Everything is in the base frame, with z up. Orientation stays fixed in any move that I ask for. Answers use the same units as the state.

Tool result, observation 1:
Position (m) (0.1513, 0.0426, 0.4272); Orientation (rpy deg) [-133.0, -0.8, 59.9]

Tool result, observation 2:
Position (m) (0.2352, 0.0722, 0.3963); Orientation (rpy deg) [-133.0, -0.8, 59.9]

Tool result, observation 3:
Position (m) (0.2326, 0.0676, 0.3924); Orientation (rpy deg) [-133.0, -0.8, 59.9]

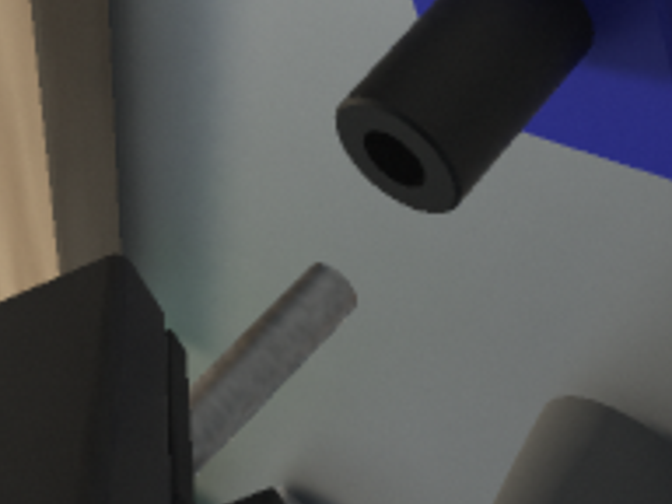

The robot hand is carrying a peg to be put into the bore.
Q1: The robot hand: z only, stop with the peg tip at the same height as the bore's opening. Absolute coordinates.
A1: (0.2326, 0.0676, 0.3795)
